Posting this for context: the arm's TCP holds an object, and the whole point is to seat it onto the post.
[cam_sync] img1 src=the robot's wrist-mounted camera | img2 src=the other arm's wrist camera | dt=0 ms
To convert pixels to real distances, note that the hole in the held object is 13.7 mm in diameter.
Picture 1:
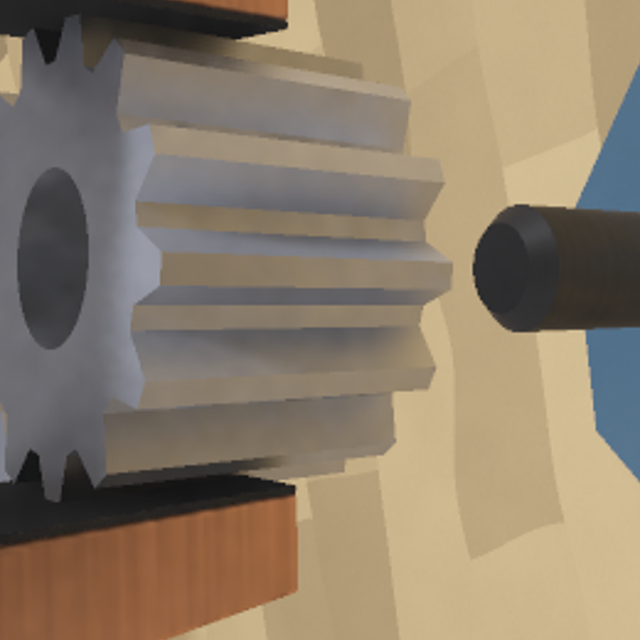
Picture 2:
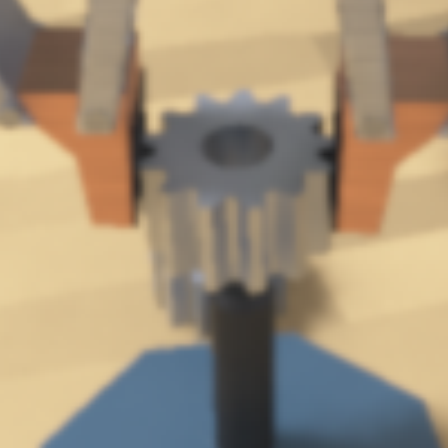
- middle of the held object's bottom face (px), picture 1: (333, 266)
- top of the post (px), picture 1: (500, 268)
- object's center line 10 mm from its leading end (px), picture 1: (205, 263)
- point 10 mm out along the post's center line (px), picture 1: (402, 267)
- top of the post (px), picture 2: (241, 283)
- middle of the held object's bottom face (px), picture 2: (240, 227)
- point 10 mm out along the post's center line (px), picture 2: (241, 245)
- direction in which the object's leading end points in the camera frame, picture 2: [0.04, 0.80, 0.60]
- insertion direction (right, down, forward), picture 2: [0.02, 0.81, 0.59]
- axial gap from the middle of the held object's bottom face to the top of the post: 1.57 cm
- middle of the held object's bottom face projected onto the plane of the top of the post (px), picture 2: (241, 286)
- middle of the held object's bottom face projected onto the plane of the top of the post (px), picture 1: (494, 268)
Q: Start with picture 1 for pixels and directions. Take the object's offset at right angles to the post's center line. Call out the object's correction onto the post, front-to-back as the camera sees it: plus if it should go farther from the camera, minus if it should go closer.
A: -1.0 mm
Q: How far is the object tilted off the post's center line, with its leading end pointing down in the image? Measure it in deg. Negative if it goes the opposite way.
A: 1
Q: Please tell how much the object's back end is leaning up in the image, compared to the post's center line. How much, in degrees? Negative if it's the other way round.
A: 1
